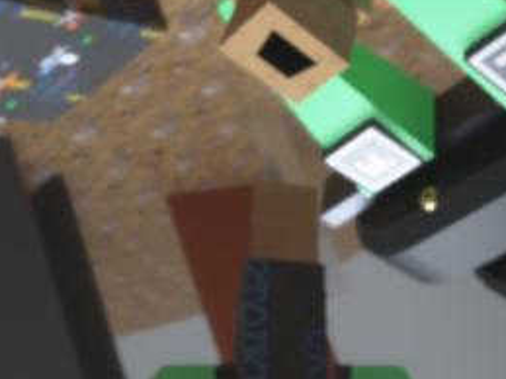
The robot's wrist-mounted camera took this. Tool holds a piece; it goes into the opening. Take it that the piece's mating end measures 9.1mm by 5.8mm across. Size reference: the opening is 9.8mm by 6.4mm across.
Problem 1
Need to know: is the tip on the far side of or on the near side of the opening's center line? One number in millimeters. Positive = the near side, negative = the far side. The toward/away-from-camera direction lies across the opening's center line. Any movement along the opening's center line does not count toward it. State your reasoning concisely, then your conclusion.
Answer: Tip at (281, 195), opening at (283, 56)
Gap along the axis ≈ 29.8 mm
Pushed straight in, it lands at (312, 65)
Its miss has a component of 1.1 px to the far side
Scale that way ≈ 4.42 px/mm
Offset = 1.1 / 4.42 = 0.2 mm
Answer: -0.2

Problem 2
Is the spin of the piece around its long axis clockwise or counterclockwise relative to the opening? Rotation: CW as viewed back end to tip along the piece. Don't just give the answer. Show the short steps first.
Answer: Across its tip, its midline runs from (250, 191) to (311, 198)
Matched to the opening, that would run from (256, 183) to (304, 206)
So it's rolled about 27° counterclockwise
Answer: Counterclockwise

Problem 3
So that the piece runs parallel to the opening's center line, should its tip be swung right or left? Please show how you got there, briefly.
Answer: Tip at (281, 195)
20 mm back along its center line: (280, 318)
If it were straight, that would be at (253, 313)
The difference has a component of 27.8 px right
At about 7.9 px/mm, that's 27.8 / 7.9 = 3.5 mm
Its back end leans asin(3.5 / 20) = 10° that way, so its tip points left
Answer: Right

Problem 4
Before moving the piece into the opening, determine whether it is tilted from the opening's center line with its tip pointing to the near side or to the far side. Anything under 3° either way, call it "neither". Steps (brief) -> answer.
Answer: If it were straight, the piece would be seen about 50° from end-on
It's seen about 52° from end-on
Its back end leans 52 - 50 = 2° to the far side, so its tip points to the near side
Answer: neither
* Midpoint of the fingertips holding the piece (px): (286, 376)
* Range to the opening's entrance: 13.8 cm
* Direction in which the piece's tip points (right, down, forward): [-0.11, -0.72, 0.68]
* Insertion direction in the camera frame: [0.05, -0.68, 0.73]
